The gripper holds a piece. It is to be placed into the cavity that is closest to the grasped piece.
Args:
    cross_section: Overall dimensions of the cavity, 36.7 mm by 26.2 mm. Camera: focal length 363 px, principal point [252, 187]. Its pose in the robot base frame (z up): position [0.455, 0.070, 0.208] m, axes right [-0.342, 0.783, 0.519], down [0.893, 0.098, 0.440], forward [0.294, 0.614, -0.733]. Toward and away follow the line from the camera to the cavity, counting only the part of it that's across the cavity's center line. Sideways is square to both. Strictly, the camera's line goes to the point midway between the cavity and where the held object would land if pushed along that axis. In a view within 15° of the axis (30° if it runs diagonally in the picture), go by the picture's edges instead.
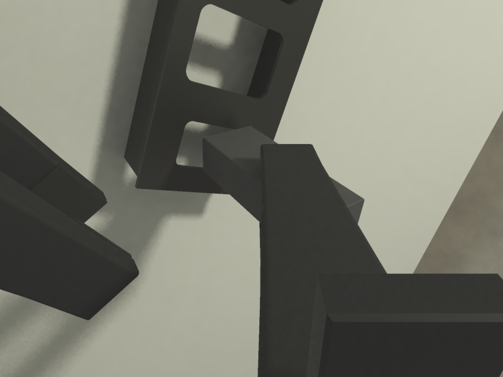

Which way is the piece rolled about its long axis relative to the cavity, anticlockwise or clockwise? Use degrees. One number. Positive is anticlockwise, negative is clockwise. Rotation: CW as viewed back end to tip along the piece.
20
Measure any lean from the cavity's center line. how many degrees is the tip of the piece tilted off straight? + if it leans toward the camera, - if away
+6°
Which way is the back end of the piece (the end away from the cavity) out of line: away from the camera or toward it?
Away from the camera
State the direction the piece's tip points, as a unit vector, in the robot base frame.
[-0.04, -0.10, -0.99]
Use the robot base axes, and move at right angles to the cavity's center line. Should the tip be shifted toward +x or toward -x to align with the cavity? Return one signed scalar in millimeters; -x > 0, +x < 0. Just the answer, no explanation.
-4.3
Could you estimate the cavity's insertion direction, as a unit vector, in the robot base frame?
[0.00, 0.00, -1.00]
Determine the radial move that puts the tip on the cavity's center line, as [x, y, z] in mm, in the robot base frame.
[4.3, -4.7, 0.0]
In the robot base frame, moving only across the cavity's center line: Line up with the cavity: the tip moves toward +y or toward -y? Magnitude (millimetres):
-y, 4.7 mm
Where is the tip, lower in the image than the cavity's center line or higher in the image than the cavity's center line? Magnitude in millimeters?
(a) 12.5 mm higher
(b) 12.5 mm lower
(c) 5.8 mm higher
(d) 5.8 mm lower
c
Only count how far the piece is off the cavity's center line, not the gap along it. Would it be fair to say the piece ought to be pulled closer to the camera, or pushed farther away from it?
pulled
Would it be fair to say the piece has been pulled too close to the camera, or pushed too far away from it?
pushed
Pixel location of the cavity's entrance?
[210, 148]
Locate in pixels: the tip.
[227, 148]
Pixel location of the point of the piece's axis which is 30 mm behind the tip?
[259, 172]
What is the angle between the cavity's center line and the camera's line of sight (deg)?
34 degrees
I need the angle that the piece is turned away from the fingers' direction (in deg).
36 degrees
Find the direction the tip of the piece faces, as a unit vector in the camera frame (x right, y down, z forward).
[-0.58, -0.48, 0.66]
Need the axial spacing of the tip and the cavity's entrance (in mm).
9.1 mm
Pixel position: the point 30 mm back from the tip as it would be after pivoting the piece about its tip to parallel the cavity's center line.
[256, 170]
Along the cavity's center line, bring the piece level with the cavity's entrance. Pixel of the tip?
[219, 142]
